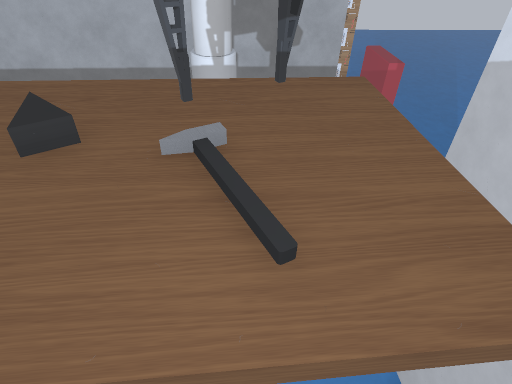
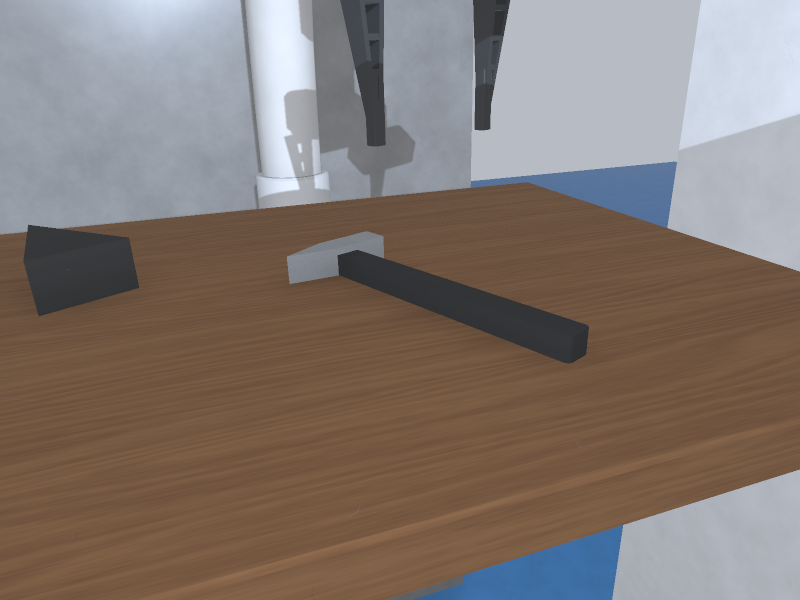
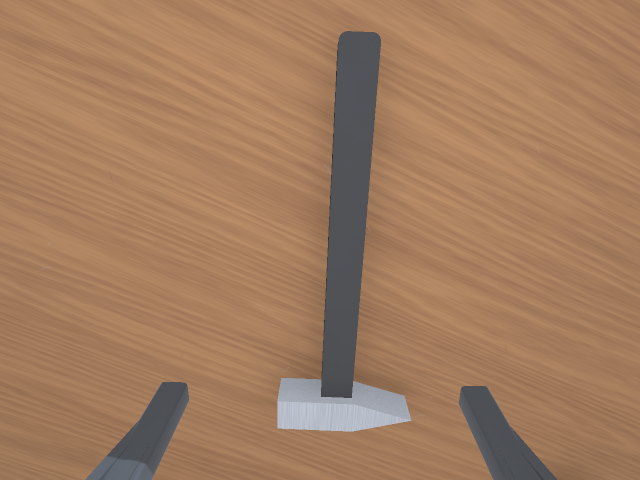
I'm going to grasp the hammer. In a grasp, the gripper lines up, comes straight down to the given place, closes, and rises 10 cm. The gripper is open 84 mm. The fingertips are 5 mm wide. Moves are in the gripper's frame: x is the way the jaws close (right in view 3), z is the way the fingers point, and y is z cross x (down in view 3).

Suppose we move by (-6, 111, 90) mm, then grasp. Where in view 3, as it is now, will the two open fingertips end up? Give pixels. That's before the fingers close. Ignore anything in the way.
(248, 431) and (380, 433)

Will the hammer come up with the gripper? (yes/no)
no

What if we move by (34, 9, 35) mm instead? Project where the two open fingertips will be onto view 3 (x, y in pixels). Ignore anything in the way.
(303, 348) and (511, 351)

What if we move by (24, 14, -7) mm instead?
(264, 446) and (541, 450)

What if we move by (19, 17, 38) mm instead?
(270, 360) and (469, 363)

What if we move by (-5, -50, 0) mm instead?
(149, 240) and (463, 243)

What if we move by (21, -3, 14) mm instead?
(261, 356) and (507, 358)

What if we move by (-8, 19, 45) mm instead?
(210, 353) and (400, 355)

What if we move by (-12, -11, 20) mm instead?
(170, 326) and (409, 328)

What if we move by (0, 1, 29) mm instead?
(216, 339) and (434, 342)
